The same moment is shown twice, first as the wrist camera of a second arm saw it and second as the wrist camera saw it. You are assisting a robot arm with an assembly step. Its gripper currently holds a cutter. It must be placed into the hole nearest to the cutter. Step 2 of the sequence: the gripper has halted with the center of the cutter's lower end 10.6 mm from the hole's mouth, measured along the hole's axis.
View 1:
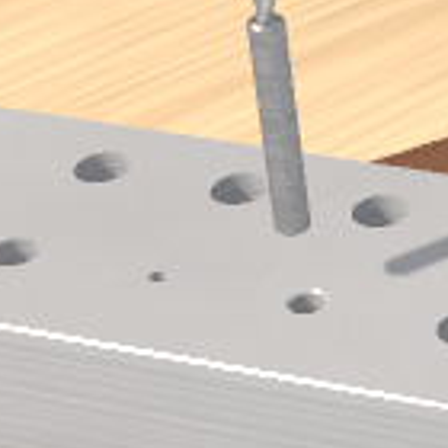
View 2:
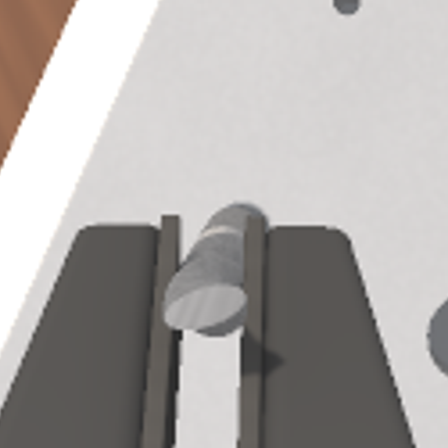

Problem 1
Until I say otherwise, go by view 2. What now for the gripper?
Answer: Tilt the cutter's tail end 2.9° left and 2.2° up in the image, pivoting on its leading end. Then guide it straight in.
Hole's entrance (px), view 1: (307, 301)
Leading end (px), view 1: (293, 228)
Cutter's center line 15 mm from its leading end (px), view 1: (277, 113)
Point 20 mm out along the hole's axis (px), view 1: (280, 159)
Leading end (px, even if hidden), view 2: (232, 234)
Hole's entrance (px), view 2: (242, 232)
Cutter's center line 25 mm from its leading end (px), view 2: (223, 258)
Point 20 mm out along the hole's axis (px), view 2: (223, 238)
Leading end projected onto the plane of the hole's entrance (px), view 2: (242, 231)
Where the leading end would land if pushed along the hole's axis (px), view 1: (306, 301)
